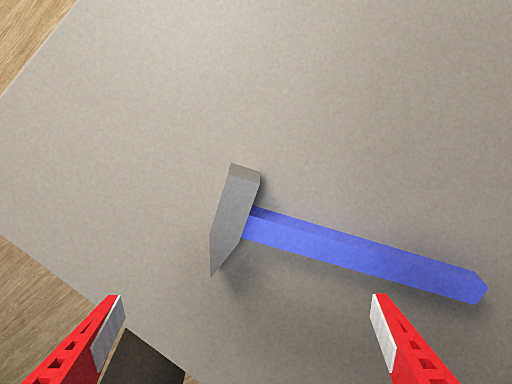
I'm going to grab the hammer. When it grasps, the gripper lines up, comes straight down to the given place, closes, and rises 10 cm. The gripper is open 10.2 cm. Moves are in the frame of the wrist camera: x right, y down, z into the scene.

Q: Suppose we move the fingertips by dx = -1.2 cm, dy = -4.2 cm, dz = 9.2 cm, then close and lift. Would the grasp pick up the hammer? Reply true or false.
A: true

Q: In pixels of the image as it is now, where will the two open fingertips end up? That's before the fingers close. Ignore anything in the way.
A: (155, 200) and (308, 198)
